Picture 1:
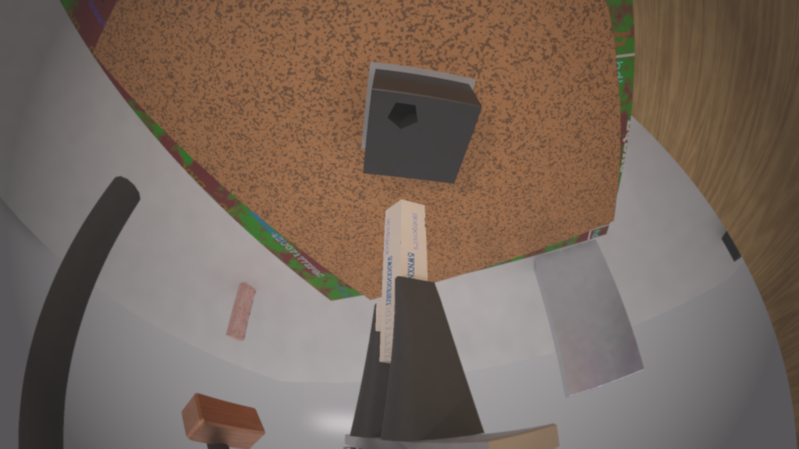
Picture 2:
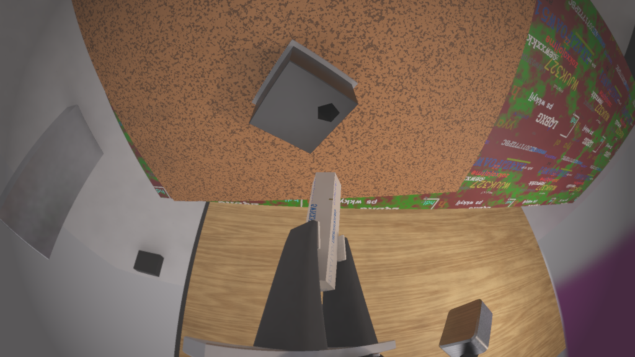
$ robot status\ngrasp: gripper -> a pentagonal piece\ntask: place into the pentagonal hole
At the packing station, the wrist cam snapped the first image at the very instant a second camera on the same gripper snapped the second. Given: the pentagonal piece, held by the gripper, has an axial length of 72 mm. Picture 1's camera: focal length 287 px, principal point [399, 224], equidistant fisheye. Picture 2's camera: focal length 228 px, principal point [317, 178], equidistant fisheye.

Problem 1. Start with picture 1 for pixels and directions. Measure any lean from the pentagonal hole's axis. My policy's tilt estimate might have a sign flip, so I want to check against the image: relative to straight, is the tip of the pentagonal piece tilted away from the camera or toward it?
The tip is tilted toward the camera.
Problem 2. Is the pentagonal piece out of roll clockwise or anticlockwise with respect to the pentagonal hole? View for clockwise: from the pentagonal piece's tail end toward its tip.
Clockwise
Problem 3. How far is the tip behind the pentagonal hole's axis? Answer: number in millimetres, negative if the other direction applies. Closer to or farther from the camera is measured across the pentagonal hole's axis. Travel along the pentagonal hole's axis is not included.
+7
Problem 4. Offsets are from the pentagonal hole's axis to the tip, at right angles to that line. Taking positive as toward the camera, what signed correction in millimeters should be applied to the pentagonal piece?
+7 mm
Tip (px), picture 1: [406, 211]
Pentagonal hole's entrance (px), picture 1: [403, 115]
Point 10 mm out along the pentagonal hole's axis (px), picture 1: [403, 121]
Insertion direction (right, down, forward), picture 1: [-0.02, -0.75, 0.66]
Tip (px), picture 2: [326, 181]
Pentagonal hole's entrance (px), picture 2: [327, 112]
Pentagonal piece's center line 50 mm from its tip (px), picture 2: [318, 247]
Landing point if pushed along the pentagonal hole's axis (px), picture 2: [322, 109]
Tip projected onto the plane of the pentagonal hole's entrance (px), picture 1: [402, 123]
